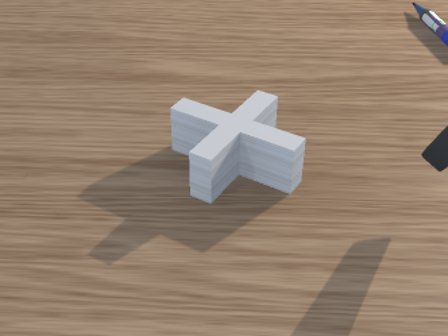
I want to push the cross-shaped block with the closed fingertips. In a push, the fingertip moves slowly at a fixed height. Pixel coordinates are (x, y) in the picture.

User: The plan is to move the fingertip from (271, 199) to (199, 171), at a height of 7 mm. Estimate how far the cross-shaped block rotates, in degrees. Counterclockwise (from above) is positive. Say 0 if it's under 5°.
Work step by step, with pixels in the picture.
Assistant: In the picture, it goes mostly left.
The center of mass is at (235, 144). Projected to the push's height, it's at (235, 156).
The push's line passes below the center of mass.
Pushing left, below the center of mass, turns it clockwise.
Answer: -25
